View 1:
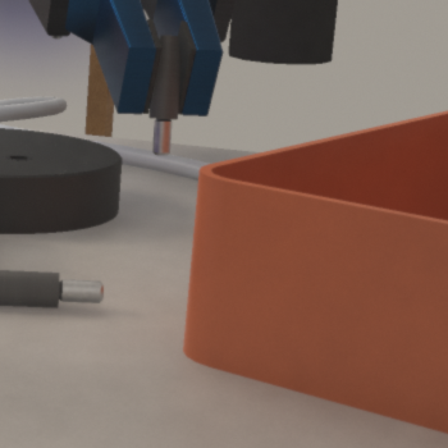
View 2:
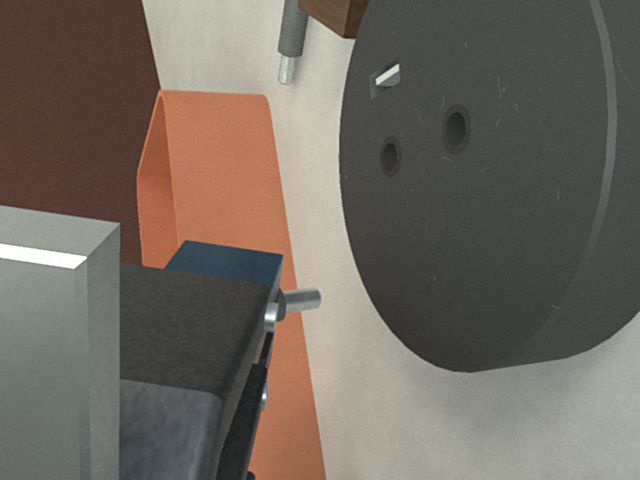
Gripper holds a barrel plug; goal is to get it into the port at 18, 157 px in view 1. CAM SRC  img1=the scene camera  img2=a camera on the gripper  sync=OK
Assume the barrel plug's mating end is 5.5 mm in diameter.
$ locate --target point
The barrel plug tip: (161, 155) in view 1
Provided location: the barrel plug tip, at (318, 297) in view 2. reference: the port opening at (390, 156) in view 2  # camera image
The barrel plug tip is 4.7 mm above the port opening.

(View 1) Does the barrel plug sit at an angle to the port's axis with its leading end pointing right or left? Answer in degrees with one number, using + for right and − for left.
1
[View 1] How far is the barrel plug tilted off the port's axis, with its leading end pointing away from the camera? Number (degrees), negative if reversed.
-6
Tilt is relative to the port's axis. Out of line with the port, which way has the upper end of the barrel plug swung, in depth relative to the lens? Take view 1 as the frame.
Away from the lens
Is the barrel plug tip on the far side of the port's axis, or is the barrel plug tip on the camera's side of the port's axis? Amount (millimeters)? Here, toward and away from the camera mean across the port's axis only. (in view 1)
camera's side, 6.0 mm
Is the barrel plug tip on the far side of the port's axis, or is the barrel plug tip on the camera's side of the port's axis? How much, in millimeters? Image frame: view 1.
camera's side, 6.0 mm
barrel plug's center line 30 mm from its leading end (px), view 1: (167, 54)
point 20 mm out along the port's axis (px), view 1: (21, 92)
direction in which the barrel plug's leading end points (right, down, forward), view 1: [-0.04, 0.97, 0.23]
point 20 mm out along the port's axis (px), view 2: (300, 156)
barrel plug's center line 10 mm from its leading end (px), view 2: (281, 302)
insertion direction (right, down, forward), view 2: [0.92, -0.04, 0.39]
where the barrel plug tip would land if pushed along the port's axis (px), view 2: (334, 295)
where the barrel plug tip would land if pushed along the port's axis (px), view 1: (159, 170)
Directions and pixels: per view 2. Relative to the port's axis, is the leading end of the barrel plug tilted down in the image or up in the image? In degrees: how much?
up, 3°
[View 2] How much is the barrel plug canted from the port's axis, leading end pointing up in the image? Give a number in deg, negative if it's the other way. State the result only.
3
